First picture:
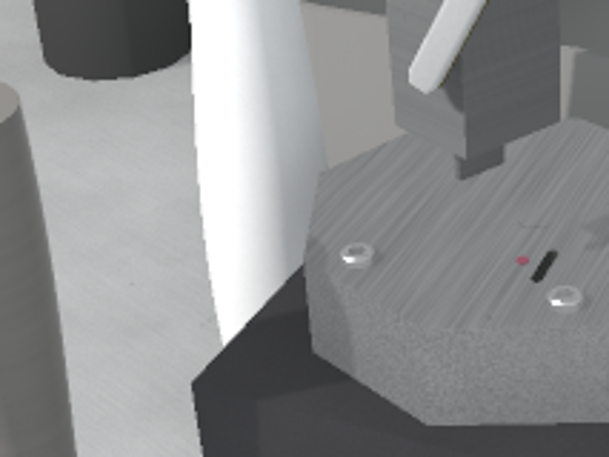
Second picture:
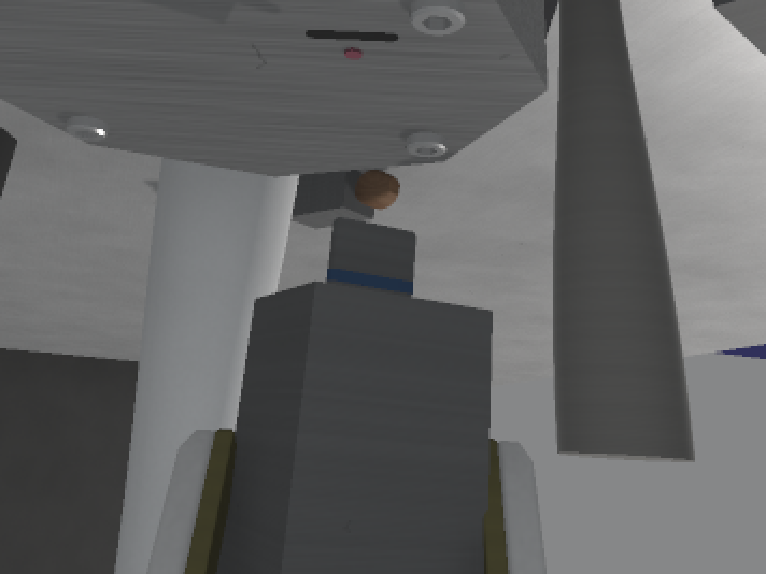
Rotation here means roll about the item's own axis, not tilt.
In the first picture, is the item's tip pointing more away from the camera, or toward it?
Away
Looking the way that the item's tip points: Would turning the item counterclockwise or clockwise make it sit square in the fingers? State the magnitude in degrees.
Counterclockwise, 27.7°
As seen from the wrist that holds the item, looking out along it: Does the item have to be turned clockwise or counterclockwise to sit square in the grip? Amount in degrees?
Counterclockwise, 27.7°
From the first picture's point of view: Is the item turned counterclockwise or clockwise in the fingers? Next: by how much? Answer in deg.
Clockwise, 27.7°
